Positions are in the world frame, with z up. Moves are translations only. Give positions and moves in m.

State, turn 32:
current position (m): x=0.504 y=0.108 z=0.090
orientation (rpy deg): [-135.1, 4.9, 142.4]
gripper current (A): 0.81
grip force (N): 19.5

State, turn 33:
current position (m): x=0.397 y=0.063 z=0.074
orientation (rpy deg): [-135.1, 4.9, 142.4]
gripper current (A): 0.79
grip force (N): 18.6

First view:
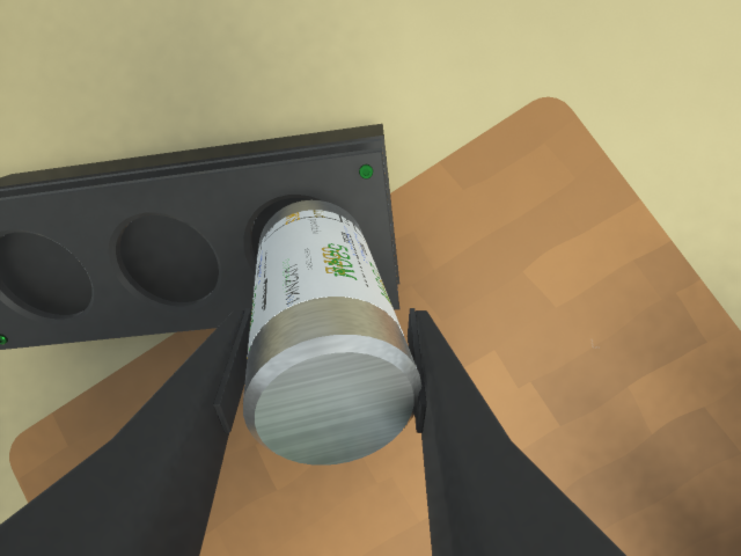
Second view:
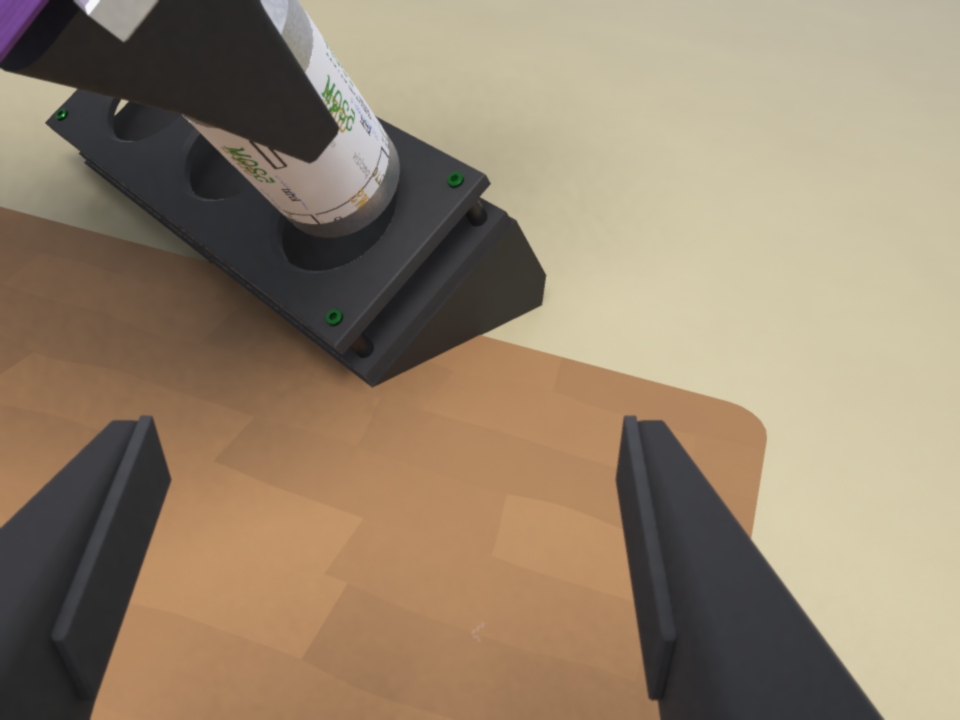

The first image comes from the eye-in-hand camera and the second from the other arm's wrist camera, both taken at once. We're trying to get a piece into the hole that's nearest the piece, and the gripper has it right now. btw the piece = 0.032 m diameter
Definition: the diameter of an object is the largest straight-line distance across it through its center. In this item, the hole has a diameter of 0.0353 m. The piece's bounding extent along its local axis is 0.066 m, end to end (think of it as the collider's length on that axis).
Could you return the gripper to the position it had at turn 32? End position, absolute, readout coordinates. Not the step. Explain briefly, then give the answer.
Now at x=0.397 y=0.063 z=0.074
Move by x=0.107 y=0.045 z=0.016
x: 0.397 + 0.107 = 0.504
y: 0.063 + 0.045 = 0.108
z: 0.074 + 0.016 = 0.090
Final answer: x=0.504 y=0.108 z=0.090
